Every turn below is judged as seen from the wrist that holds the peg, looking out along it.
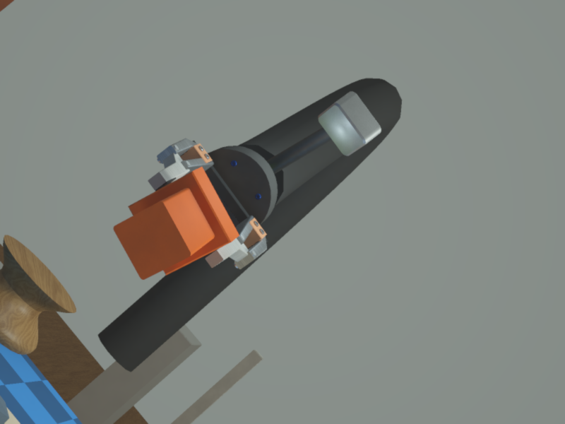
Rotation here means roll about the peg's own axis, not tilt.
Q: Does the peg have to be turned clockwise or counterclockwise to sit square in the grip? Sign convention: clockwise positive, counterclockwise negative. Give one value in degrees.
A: +8

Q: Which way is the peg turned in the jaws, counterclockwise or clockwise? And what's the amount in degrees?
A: Counterclockwise, 8°
